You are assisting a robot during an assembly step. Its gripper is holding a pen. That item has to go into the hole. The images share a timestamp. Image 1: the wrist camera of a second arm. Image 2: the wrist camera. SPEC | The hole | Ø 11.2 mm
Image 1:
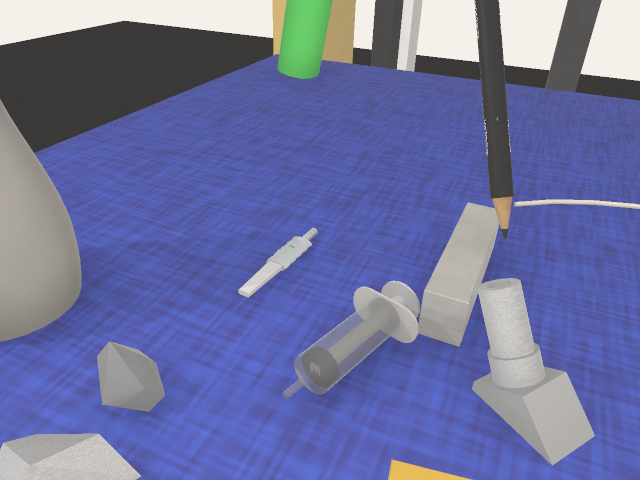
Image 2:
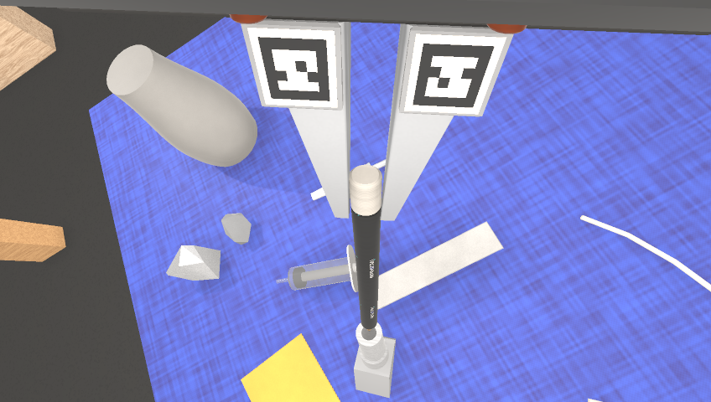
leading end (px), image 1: x=505, y=239
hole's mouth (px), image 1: x=498, y=284
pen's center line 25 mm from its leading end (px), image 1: x=501, y=184
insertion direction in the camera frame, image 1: [0.24, 0.97, 0.08]
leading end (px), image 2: x=369, y=330
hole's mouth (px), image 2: x=368, y=332
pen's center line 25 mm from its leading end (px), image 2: x=368, y=317
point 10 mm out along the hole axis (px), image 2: x=367, y=327
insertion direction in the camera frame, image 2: [0.14, 0.69, 0.71]
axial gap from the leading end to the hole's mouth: 0.021 m
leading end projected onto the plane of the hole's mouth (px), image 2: x=372, y=342
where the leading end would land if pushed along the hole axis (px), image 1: x=514, y=282
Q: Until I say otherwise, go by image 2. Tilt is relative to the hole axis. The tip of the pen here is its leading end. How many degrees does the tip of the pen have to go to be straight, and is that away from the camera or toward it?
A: 6.3°, toward the camera
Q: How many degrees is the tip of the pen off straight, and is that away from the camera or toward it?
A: 6.3°, away from the camera
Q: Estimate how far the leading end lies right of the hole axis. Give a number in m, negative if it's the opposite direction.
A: 0.001
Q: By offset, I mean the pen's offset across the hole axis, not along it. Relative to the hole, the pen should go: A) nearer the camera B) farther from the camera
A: B
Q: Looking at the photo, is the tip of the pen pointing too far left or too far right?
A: It's pointing too far left.
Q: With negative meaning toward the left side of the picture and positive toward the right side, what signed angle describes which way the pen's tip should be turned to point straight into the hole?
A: +4.2°
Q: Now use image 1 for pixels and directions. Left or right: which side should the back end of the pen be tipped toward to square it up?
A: Left
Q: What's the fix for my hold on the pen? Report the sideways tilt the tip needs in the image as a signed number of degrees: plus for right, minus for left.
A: 7.2°
